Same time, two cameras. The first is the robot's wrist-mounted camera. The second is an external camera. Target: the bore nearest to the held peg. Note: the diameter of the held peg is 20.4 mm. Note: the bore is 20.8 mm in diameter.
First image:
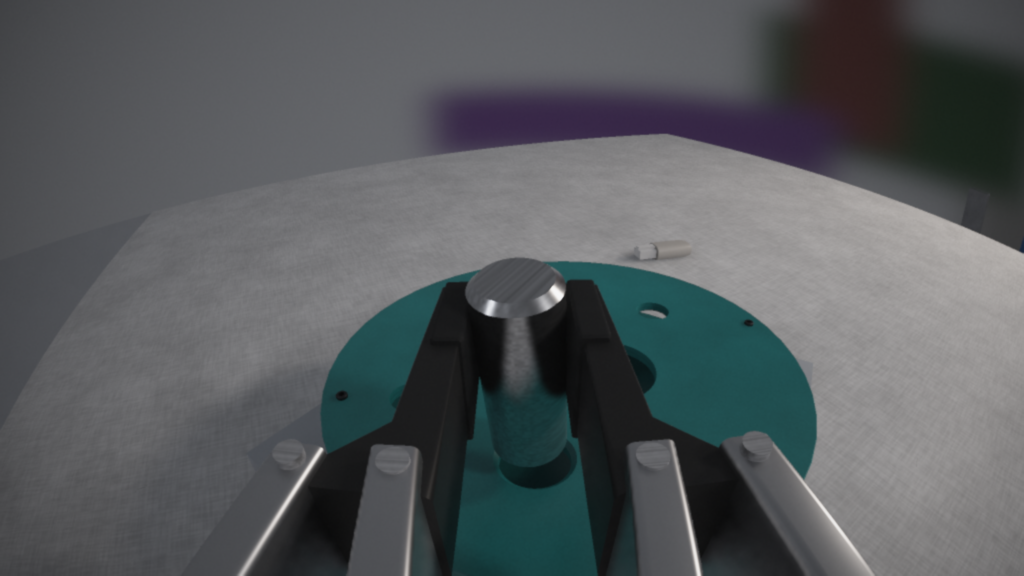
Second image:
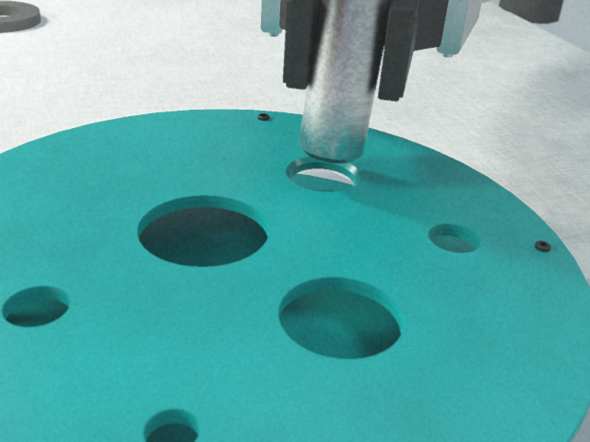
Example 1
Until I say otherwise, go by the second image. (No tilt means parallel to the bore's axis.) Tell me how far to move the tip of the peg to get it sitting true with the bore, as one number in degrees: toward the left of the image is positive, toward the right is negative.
-4°
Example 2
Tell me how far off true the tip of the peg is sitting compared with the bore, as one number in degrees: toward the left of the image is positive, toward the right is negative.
4°
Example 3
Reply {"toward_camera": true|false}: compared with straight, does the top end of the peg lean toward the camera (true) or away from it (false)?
{"toward_camera": false}
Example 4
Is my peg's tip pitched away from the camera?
No.
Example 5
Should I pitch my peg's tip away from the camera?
Yes.
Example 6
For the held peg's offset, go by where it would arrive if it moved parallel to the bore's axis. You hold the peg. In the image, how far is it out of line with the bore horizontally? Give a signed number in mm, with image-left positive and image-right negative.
-1.6 mm
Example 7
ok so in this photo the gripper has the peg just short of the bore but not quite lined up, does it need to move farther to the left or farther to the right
farther to the left
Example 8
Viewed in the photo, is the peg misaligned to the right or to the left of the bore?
Right
